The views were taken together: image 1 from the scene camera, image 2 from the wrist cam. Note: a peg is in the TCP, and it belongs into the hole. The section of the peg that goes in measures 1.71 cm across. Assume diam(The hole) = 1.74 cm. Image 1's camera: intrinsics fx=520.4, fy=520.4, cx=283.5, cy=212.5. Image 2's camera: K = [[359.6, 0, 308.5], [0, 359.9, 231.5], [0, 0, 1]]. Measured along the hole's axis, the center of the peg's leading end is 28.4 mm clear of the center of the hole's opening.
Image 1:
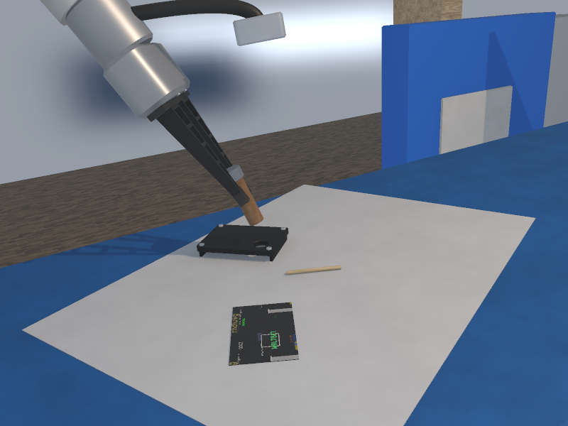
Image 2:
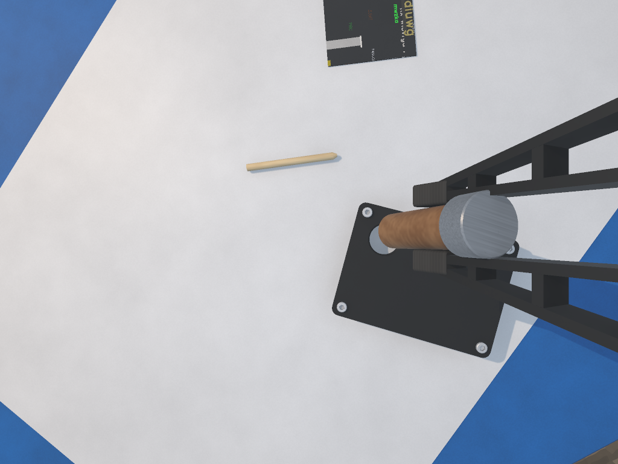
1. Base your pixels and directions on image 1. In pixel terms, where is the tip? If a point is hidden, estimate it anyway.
[256, 221]
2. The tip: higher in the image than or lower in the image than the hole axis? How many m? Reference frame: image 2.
0.004 m higher
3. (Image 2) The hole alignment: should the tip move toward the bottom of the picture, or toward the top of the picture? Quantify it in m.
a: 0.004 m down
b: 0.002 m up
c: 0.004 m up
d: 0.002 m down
a
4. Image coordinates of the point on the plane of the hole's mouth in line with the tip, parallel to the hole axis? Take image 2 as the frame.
[388, 232]
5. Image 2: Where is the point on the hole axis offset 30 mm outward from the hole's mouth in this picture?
[390, 239]
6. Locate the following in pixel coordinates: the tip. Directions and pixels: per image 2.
[394, 231]
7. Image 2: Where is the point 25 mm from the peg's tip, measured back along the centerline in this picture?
[422, 229]
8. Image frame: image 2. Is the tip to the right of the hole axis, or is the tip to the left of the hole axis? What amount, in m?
0.002 m right
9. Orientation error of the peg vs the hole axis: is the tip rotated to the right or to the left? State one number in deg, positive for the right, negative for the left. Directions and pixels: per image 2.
-21
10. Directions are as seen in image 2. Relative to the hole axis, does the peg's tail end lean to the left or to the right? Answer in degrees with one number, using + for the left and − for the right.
-21
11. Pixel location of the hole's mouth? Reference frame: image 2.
[384, 239]
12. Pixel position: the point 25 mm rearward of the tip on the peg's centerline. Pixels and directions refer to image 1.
[246, 201]
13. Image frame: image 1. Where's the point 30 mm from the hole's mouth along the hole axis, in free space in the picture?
[258, 218]
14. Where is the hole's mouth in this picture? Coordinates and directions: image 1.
[260, 243]
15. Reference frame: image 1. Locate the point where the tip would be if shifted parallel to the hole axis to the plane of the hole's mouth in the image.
[258, 245]
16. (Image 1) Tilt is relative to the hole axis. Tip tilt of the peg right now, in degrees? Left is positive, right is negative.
-21°
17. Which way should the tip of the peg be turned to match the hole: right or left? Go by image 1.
Left
